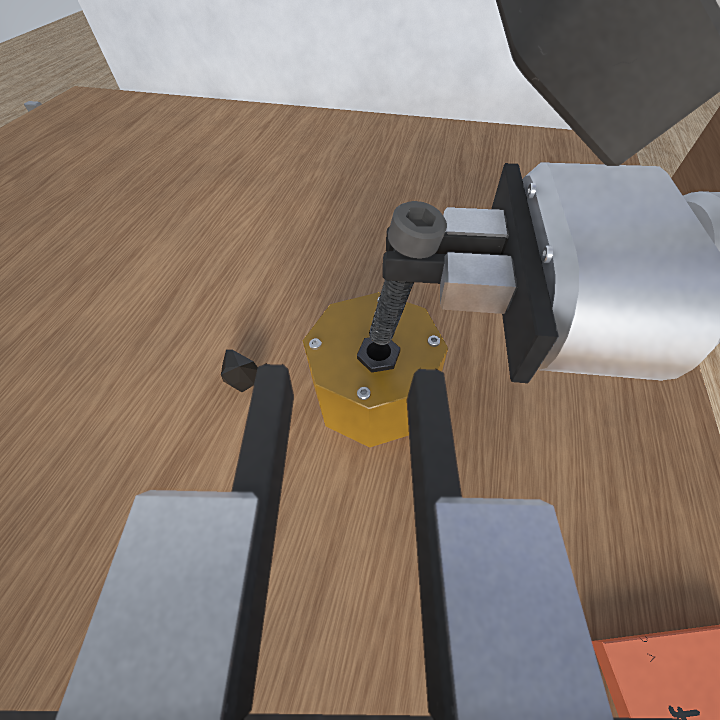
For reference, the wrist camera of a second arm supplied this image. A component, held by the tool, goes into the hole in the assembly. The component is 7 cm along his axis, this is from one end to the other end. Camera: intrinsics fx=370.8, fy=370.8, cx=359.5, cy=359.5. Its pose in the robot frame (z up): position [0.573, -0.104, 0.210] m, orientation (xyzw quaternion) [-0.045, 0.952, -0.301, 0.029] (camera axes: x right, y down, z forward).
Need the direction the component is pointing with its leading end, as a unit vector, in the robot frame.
[0.18, -0.05, -0.98]
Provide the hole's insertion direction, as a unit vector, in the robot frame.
[0.00, 0.00, -1.00]
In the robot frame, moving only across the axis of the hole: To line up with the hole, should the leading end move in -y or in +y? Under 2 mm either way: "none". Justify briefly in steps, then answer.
Move right ≈ -0.7 mm, along [-1.00, -0.05, 0.00]
Move away from the camera ≈ 1.4 mm, along [0.05, -1.00, 0.00]
y: -0.7 × -0.05 + 1.4 × -1.0 = -1.4 mm
Answer: none
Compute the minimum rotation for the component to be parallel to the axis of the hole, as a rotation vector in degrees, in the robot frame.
[3, 10, 0]
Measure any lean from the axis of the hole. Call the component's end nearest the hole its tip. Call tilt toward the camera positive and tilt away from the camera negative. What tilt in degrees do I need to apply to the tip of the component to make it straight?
+4°
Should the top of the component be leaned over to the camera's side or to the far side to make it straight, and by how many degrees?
To the far side, 4 degrees.
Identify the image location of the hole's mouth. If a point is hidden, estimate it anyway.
(378, 350)
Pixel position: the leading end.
(380, 335)
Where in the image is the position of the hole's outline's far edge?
(379, 341)
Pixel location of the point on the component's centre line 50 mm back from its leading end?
(406, 260)
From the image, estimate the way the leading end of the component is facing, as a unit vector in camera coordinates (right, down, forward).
[-0.15, 0.51, 0.85]
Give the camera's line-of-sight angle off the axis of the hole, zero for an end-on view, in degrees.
37°
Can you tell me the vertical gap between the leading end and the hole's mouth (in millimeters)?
14.6 mm
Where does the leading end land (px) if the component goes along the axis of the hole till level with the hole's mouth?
(380, 352)
